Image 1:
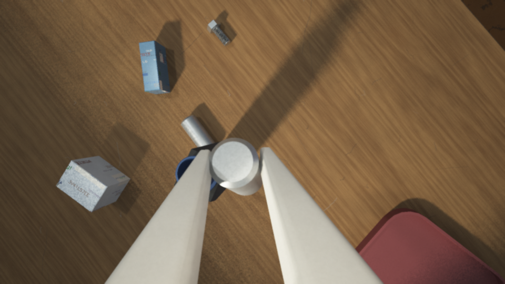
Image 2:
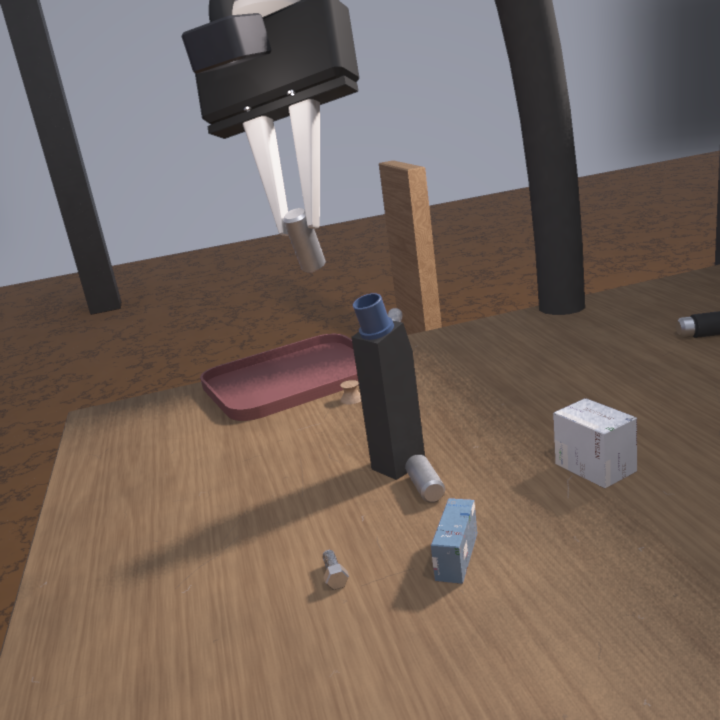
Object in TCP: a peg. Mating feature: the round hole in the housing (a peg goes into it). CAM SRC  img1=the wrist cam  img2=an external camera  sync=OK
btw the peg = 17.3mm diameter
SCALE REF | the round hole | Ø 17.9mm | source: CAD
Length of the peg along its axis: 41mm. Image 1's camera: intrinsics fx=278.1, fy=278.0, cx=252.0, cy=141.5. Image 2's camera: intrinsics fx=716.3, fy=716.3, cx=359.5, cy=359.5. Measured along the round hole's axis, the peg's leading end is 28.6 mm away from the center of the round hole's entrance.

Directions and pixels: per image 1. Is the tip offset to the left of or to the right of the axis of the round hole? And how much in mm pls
Right, 32.0 mm

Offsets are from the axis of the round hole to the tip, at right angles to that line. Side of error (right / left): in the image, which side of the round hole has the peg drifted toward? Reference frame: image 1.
Right

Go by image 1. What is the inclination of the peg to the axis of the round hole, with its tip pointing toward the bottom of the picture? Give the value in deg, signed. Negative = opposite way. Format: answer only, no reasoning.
5.0

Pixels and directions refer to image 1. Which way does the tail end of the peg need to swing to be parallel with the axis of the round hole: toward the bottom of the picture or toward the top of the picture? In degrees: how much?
Down, 5.0°

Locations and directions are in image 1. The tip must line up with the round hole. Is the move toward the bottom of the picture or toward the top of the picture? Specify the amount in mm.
Up, 3.6 mm

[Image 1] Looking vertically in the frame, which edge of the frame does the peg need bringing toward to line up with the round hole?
The top edge

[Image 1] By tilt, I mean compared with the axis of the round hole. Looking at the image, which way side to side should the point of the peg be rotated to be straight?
Left
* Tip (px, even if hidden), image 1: (245, 177)
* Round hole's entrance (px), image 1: (192, 173)
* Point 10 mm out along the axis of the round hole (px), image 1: (188, 172)
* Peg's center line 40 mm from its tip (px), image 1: (233, 162)
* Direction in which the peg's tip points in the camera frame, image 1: [0.09, 0.25, 0.96]
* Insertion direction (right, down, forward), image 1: [0.01, 0.17, 0.99]
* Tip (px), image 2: (314, 266)
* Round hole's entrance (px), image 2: (366, 300)
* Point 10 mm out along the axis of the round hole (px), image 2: (362, 288)
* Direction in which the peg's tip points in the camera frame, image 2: [0.27, 0.76, 0.59]
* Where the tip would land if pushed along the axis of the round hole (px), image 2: (328, 302)
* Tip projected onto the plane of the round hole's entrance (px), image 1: (247, 179)
